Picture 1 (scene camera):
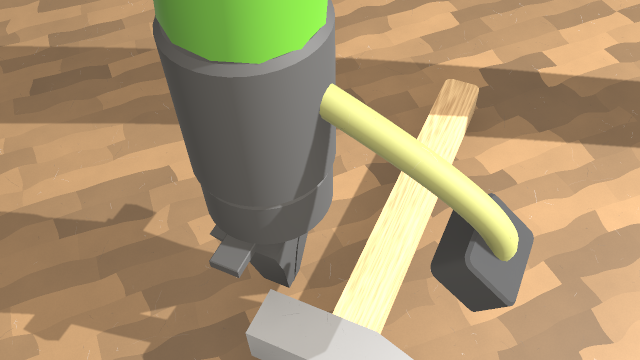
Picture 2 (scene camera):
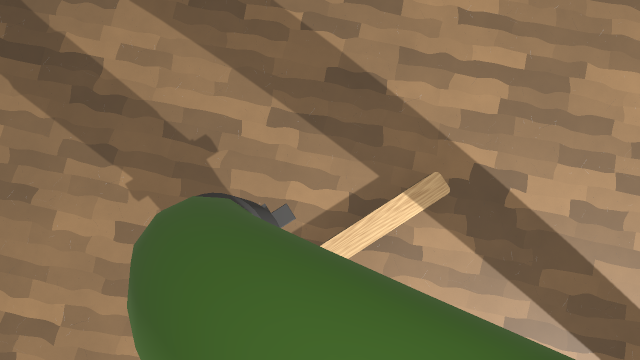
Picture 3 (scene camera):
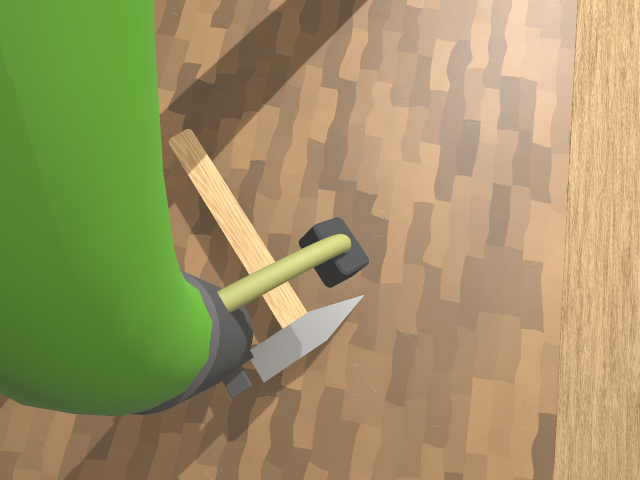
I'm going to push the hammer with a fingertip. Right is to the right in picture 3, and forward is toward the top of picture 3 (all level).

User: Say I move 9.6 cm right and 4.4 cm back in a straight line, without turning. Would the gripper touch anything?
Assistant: Yes.
